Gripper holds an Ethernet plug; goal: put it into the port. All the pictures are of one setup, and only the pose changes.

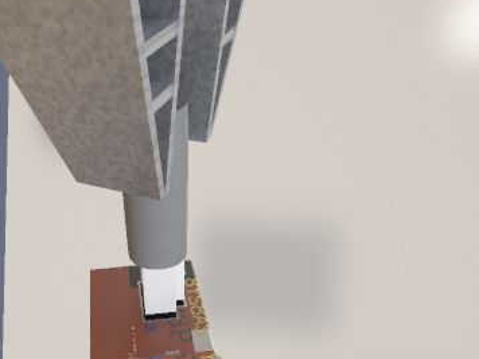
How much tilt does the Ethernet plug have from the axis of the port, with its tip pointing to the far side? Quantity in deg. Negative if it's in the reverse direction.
0

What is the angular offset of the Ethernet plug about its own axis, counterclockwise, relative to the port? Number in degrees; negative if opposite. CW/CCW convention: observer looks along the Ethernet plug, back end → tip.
0
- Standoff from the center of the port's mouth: 1 mm

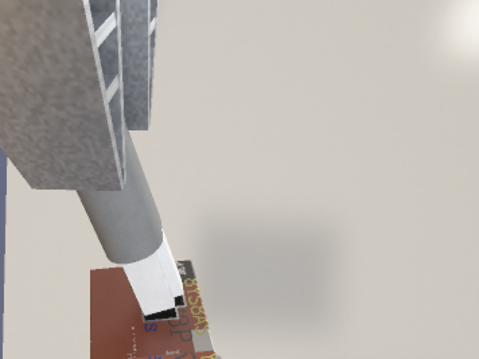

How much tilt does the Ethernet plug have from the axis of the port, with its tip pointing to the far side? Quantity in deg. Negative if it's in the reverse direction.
-7

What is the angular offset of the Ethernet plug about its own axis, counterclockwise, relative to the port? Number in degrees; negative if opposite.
-2
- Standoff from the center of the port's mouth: 4 mm
